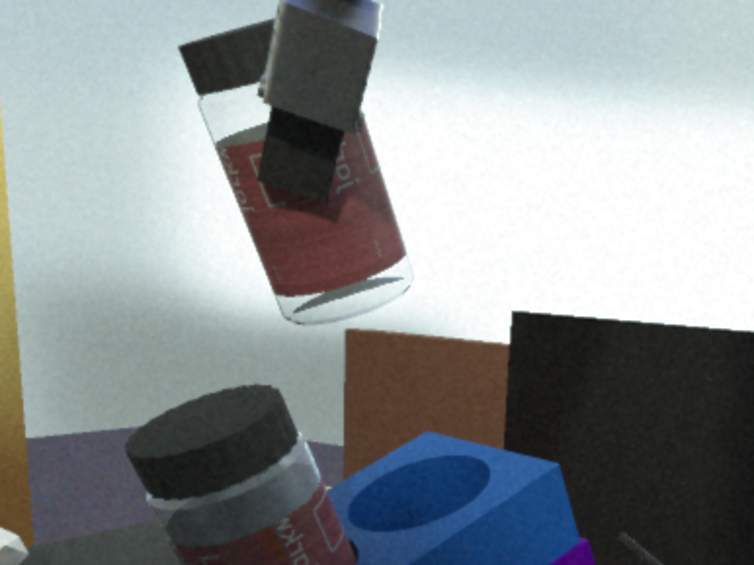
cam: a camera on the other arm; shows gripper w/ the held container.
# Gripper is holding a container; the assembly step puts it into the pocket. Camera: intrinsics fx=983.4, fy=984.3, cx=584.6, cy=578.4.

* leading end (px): (350, 300)
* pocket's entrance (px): (418, 491)
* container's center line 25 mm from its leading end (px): (322, 219)
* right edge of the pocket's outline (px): (489, 467)
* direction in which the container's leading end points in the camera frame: [0.22, 0.81, 0.55]
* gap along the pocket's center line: 52.5 mm
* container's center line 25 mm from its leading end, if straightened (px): (321, 219)
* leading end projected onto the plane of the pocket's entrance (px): (405, 447)

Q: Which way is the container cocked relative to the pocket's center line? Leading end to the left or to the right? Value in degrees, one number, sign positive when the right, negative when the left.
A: 0

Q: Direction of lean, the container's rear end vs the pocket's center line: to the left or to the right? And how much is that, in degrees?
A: 0 degrees

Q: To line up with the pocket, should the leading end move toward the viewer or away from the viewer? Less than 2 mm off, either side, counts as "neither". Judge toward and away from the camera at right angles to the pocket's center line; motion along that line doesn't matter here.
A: toward

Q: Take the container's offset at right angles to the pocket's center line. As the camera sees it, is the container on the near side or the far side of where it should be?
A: the far side

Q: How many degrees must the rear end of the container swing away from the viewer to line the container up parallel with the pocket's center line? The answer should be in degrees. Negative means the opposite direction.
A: +1
